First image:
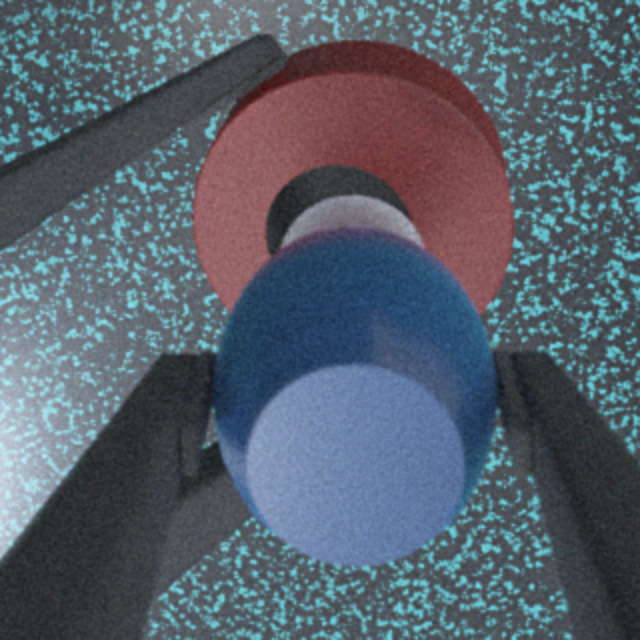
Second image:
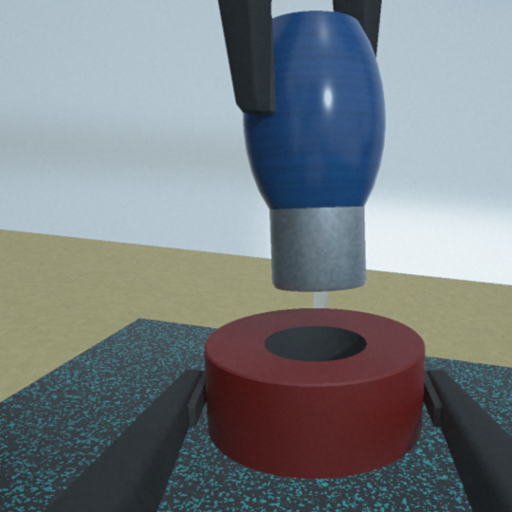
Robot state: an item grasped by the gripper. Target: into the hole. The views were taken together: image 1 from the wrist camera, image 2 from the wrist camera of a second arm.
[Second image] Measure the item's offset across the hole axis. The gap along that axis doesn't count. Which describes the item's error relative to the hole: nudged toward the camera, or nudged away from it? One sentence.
It's nudged away from the camera.
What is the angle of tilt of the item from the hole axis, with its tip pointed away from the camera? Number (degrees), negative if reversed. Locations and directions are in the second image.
-6
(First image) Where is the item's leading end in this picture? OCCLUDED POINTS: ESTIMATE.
[352, 264]
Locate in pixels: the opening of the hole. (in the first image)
[338, 235]
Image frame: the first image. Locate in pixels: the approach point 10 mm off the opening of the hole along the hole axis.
[333, 261]
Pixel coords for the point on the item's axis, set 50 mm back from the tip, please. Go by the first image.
[354, 421]
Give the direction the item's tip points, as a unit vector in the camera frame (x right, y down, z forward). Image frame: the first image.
[0.04, -0.18, 0.98]
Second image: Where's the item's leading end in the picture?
[319, 285]
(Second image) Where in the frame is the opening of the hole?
[315, 342]
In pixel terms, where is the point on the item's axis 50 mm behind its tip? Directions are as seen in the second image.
[312, 71]
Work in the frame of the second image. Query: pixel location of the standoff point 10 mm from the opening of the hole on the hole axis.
[315, 301]
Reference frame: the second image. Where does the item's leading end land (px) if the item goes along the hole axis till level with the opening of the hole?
[319, 337]
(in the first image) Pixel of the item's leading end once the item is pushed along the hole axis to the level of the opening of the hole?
[357, 230]
